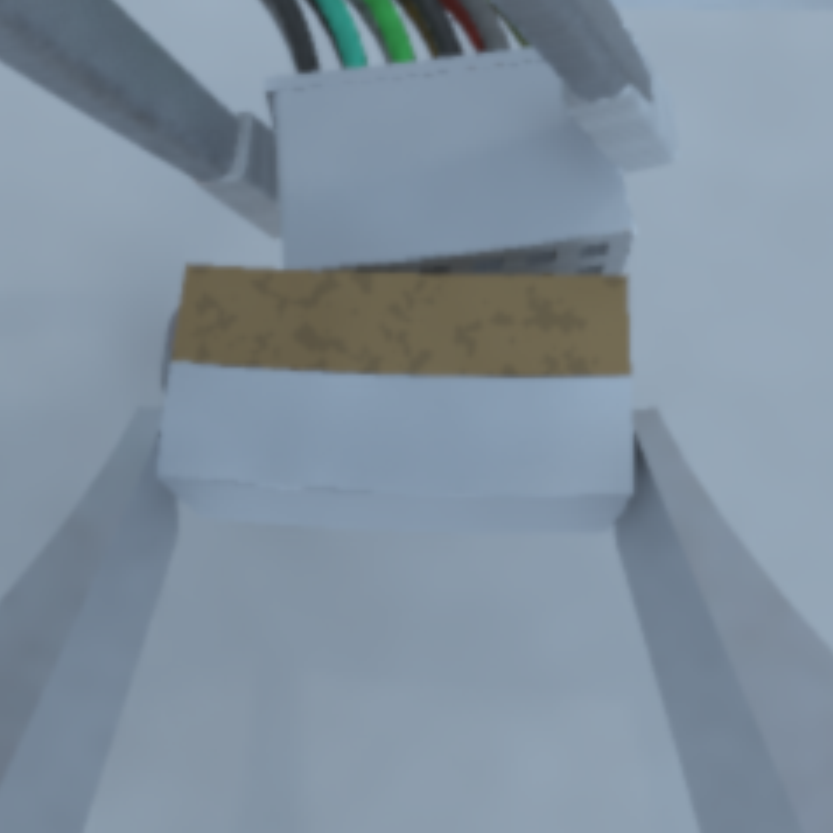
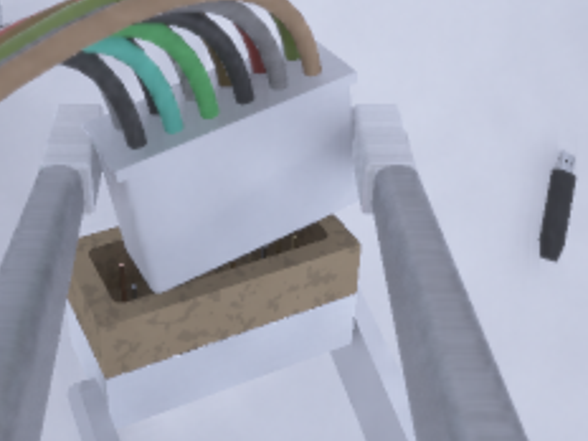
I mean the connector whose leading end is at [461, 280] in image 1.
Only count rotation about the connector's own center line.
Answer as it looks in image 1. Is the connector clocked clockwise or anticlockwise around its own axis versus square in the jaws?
clockwise

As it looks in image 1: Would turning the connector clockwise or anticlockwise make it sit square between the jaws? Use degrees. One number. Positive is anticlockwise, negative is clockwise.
+26.3

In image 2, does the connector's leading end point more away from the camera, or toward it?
away

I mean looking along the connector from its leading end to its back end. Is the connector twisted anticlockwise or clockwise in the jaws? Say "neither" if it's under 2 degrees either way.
clockwise
